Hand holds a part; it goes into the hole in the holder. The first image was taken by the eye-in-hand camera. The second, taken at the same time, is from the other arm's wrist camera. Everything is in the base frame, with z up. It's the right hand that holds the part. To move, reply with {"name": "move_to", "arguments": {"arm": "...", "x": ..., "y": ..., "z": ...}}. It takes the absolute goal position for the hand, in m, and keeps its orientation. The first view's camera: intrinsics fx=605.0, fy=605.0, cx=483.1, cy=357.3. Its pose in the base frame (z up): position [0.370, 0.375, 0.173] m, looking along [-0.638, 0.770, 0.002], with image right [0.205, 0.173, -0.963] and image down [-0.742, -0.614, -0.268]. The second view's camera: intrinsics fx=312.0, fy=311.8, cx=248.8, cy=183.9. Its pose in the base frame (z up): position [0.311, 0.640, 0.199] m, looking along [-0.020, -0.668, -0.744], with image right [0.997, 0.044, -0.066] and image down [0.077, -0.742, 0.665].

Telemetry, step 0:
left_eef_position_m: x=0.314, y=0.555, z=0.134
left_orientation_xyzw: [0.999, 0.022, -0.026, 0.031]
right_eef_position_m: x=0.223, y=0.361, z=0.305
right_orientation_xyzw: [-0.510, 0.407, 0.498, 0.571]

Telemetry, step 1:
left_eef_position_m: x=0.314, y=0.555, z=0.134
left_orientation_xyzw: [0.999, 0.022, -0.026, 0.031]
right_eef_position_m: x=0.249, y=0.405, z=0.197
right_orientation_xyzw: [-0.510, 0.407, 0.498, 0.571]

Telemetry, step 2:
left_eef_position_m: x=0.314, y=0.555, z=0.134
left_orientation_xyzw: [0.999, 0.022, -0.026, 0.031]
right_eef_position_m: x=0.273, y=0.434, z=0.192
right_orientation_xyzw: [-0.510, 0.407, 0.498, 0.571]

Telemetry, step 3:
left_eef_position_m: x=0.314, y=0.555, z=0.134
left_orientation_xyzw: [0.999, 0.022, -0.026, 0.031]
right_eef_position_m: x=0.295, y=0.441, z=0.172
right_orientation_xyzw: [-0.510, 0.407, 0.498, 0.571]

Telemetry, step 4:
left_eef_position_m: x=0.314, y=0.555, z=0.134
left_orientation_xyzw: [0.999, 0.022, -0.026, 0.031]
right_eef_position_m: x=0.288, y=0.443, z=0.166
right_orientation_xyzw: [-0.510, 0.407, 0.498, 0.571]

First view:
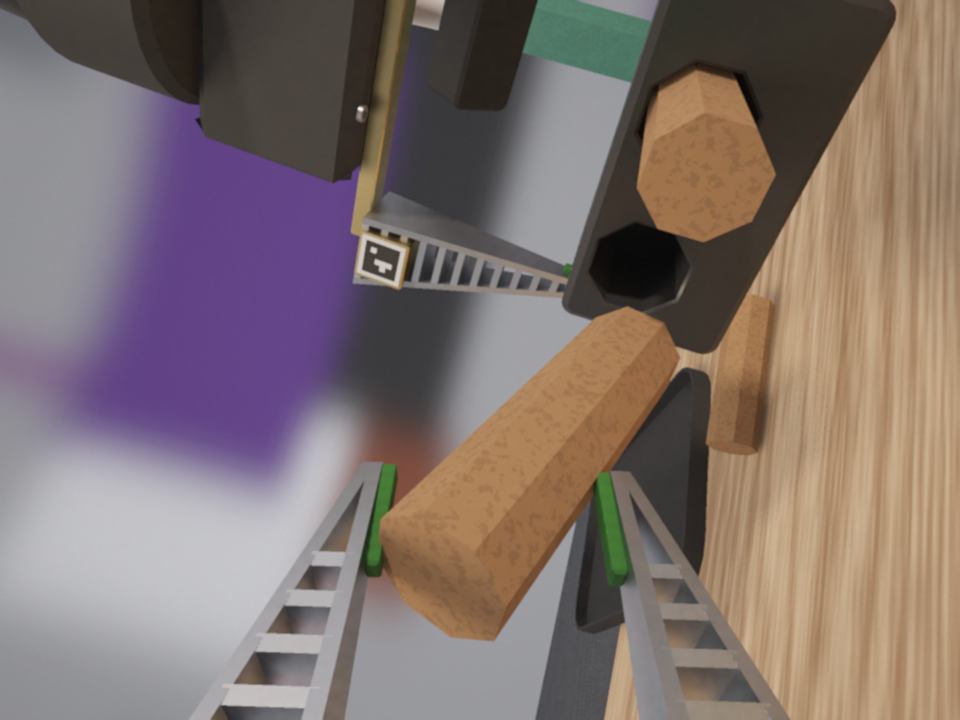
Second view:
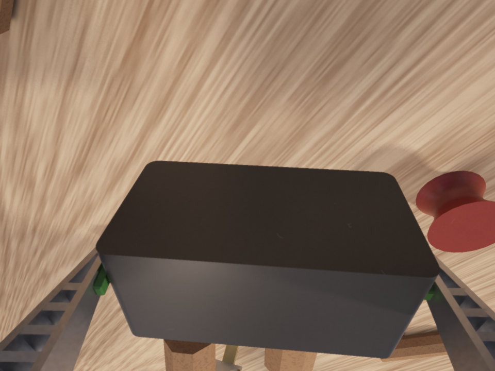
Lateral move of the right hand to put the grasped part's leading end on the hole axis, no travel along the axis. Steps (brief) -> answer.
Now at x=0.288, y=0.443, z=0.166
Move by x=0.006, y=0.000, z=0.002
x: 0.288 + 0.006 = 0.294
y: 0.443 + 0.000 = 0.443
z: 0.166 + 0.002 = 0.168
Final answer: {"name": "move_to", "arguments": {"arm": "right", "x": 0.294, "y": 0.443, "z": 0.168}}

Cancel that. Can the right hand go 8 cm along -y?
{"name": "move_to", "arguments": {"arm": "right", "x": 0.288, "y": 0.363, "z": 0.166}}
